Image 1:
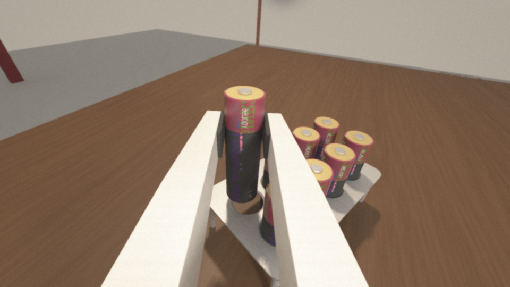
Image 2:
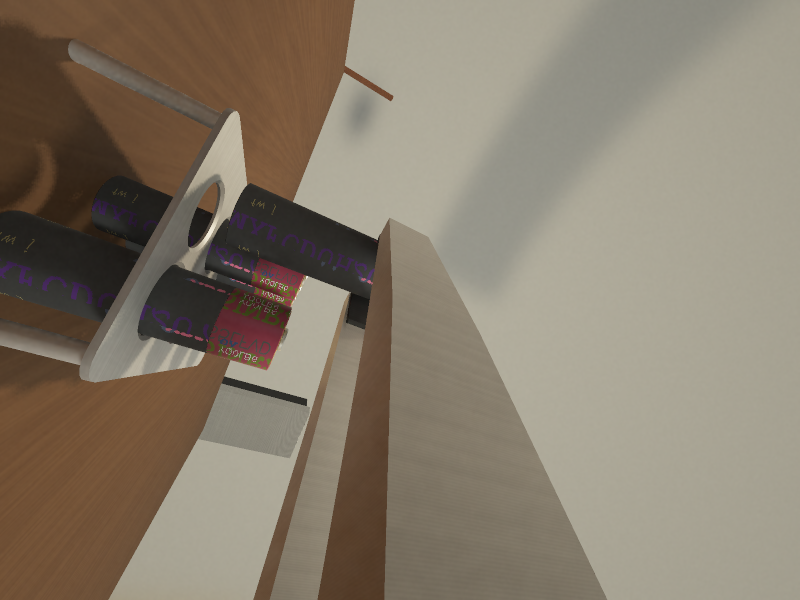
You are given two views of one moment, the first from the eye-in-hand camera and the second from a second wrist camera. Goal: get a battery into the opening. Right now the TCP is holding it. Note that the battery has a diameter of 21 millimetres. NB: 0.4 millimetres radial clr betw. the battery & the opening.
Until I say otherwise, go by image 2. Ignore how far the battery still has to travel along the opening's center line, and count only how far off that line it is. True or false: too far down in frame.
False

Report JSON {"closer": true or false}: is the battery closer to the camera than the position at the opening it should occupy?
{"closer": true}

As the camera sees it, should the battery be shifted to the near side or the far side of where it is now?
the far side

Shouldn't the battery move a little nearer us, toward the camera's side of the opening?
No
